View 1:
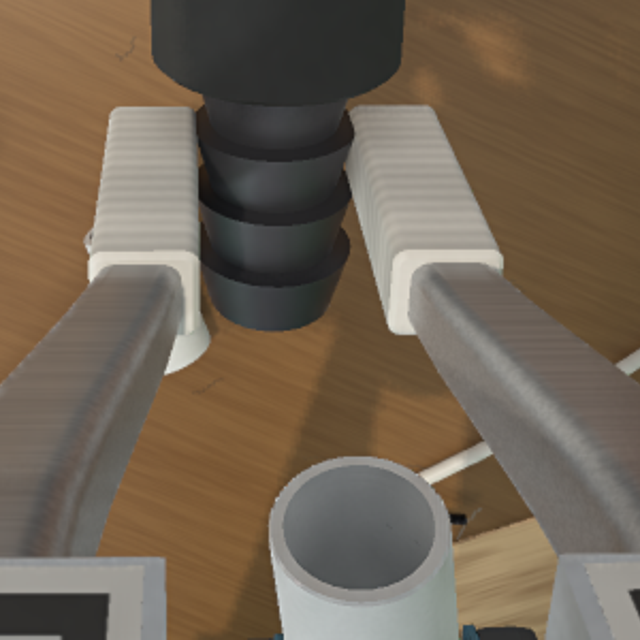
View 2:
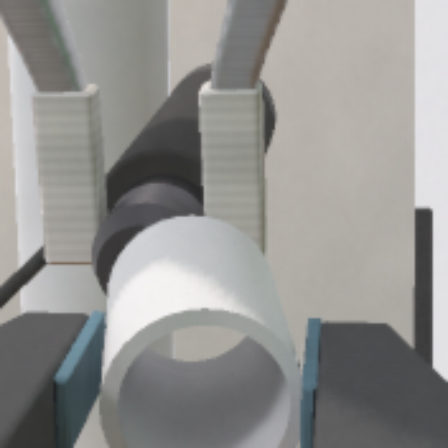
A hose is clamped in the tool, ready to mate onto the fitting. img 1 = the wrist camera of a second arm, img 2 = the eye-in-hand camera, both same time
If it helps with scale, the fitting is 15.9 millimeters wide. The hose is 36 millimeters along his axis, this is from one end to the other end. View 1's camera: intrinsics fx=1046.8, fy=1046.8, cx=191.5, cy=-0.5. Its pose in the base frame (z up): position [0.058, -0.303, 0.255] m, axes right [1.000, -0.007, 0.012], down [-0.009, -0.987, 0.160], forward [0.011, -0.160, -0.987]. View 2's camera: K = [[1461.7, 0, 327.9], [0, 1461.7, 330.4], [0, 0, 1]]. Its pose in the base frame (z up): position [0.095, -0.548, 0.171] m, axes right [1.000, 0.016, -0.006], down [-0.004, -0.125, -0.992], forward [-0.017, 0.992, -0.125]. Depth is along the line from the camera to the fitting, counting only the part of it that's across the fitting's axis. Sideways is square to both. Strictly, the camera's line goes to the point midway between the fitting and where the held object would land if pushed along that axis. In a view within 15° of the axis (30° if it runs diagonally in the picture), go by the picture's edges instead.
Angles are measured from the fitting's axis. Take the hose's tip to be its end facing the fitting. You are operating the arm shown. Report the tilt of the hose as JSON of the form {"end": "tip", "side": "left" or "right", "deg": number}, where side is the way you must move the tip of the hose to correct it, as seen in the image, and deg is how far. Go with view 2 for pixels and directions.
{"end": "tip", "side": "right", "deg": 7}
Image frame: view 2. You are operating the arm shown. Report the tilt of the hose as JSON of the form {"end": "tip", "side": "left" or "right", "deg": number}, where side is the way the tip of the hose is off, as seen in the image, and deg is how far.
{"end": "tip", "side": "left", "deg": 7}
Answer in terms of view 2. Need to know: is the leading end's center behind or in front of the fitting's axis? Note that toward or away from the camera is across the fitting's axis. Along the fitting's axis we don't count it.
in front
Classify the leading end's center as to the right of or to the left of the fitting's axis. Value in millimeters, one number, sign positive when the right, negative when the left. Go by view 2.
7
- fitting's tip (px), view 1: (269, 293)
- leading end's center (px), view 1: (358, 523)
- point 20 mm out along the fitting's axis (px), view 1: (266, 449)
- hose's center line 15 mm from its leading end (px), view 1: (369, 623)
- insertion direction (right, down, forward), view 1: [0.00, -0.94, -0.33]
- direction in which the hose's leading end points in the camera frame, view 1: [-0.14, -0.93, -0.35]
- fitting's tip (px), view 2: (141, 270)
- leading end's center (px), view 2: (191, 296)
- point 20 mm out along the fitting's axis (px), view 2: (119, 312)
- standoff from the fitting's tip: 26 mm
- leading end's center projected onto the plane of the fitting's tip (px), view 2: (212, 241)
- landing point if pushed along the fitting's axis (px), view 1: (371, 316)
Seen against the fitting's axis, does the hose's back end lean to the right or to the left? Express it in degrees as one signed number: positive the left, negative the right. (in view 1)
-7
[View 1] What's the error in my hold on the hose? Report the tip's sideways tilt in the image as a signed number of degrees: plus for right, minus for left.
-7°
